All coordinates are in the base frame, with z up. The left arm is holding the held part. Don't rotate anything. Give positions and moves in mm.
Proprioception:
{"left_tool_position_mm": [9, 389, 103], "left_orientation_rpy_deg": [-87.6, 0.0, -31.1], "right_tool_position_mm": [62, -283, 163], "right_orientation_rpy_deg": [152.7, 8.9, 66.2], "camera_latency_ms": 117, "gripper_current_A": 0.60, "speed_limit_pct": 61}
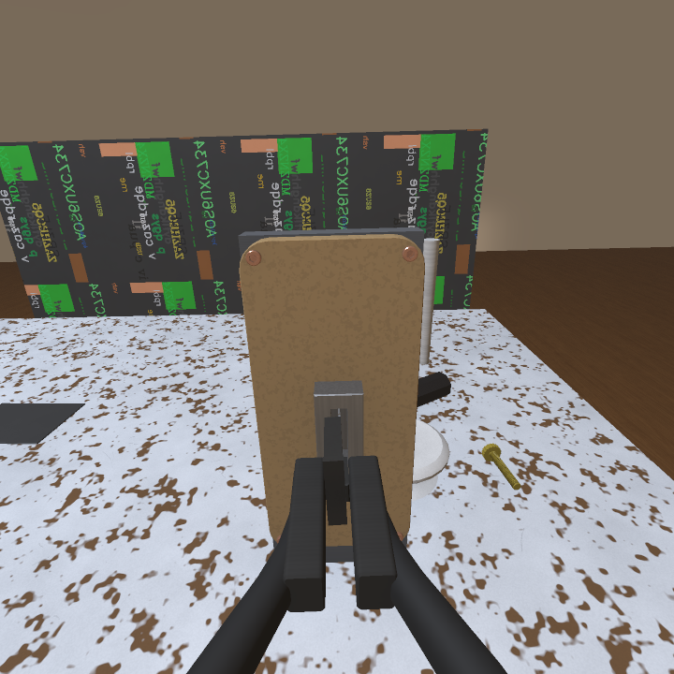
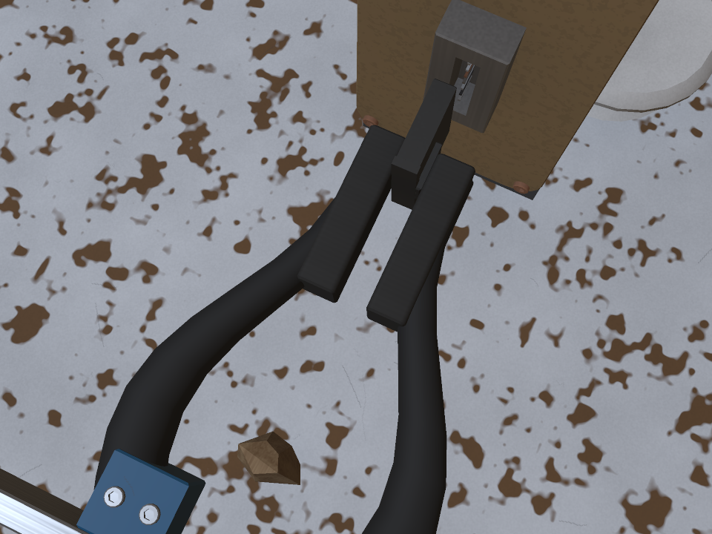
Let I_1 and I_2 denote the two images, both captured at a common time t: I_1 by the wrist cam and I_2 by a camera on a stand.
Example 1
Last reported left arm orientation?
[-87.6, 0.0, -31.1]
